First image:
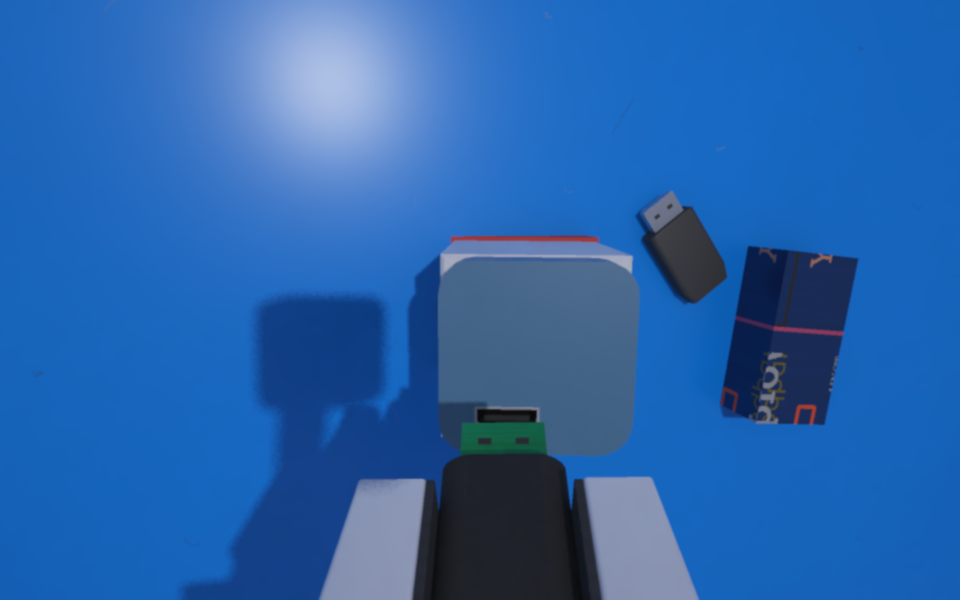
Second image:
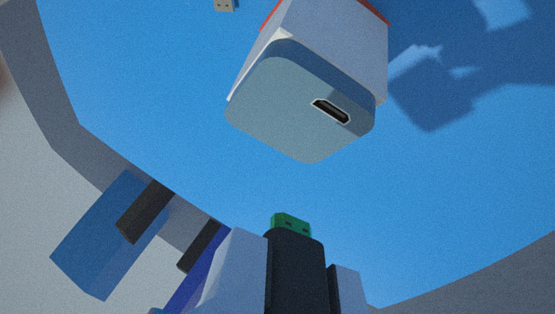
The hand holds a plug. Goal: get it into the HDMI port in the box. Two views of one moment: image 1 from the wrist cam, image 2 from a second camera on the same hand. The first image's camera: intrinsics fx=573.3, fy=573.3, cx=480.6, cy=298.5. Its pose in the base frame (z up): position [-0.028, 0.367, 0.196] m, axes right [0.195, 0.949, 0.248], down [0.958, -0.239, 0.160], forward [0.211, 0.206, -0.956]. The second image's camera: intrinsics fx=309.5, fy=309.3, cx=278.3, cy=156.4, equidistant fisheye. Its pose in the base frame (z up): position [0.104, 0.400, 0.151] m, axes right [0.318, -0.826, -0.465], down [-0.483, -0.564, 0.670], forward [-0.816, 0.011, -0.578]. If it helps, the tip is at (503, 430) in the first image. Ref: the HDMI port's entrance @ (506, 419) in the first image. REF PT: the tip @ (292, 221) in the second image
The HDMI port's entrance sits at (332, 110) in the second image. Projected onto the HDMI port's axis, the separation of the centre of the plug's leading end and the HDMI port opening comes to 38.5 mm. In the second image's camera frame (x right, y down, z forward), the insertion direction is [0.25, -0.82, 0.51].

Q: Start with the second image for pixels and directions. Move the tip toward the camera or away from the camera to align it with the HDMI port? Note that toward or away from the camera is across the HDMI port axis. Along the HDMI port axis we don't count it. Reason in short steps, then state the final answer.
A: The second image: tip at (292, 221), HDMI port at (332, 110)
The first image: tip at (503, 430), HDMI port at (506, 419)
Let g be the gap along the axis, d the offset away from the second image's camera, and s the offset to the right in the second image
s ≈ -4.8 mm
In the second image it looks 36.7 mm out along the axis: 0.75 g + 0.66 d + 0.02 s = 36.7
In the first image it looks 1.9 mm out along the axis: 0.36 g - 0.85 d + 0.39 s = 1.9
Solving: g = 38.6 mm, d = 11.9 mm
Final answer: toward
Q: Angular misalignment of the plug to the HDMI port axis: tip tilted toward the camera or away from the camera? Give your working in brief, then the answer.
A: If it were straight, the plug would be seen about 70° from end-on
It's seen about 47° from end-on
Its back end leans 70 - 47 = 23° toward the camera, so its tip points away from the camera
Final answer: away
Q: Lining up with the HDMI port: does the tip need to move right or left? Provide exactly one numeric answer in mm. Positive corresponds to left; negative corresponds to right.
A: -4.8
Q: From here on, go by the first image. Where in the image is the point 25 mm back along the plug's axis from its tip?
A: (505, 569)
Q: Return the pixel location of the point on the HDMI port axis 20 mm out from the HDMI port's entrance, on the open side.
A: (508, 454)
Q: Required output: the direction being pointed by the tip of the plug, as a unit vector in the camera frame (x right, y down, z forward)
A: [0.02, -0.58, 0.81]
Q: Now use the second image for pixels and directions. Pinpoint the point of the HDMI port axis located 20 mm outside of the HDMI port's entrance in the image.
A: (323, 157)
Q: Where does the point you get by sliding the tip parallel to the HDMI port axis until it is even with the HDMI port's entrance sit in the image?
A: (315, 128)
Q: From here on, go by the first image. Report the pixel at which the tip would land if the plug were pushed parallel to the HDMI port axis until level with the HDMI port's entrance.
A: (500, 368)
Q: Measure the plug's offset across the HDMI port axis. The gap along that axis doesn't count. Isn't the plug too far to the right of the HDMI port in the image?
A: No
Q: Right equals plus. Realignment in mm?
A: 0.8 mm
